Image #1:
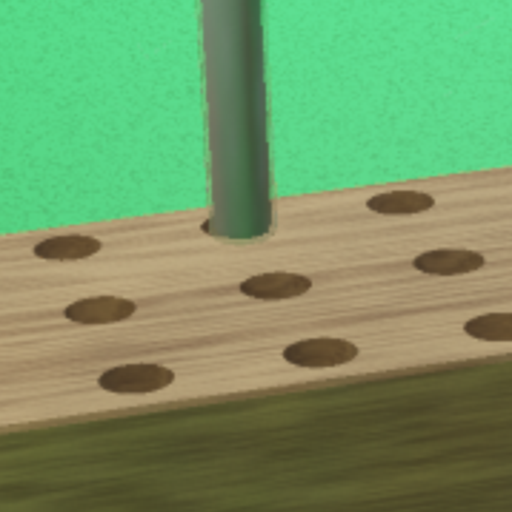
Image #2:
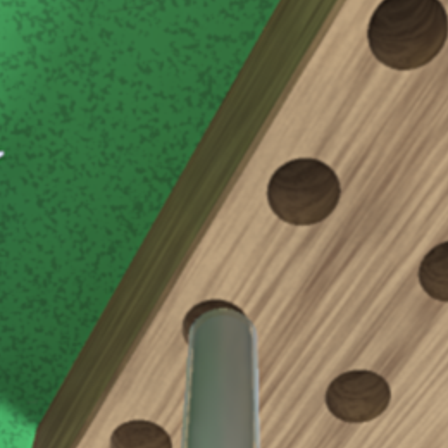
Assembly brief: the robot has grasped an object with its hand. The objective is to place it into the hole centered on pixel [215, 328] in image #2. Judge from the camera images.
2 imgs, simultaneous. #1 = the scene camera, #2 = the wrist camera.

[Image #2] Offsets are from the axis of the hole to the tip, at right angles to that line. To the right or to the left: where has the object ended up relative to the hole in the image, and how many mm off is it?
To the right, 1.3 mm

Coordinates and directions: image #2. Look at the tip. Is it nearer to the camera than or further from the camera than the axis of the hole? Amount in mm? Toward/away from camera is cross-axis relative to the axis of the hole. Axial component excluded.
nearer, 13.7 mm

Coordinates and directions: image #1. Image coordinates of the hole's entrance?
[320, 352]

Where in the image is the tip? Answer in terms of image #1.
[243, 234]

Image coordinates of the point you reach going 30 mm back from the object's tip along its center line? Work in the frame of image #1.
[233, 50]

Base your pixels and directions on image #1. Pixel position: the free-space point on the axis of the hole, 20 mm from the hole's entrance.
[315, 237]

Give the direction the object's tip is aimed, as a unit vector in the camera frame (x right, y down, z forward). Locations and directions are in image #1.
[0.07, 0.89, 0.46]

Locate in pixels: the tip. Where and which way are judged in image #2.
[223, 335]

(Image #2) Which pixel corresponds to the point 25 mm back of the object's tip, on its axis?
[220, 430]

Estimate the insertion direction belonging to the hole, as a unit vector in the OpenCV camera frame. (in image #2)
[0.04, -0.59, 0.81]

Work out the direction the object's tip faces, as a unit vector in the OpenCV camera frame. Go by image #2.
[0.04, -0.59, 0.81]

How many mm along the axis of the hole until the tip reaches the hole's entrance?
24.2 mm

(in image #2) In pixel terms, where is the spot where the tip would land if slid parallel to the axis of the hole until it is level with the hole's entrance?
[225, 261]

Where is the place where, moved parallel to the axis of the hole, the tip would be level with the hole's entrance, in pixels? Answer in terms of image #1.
[250, 375]
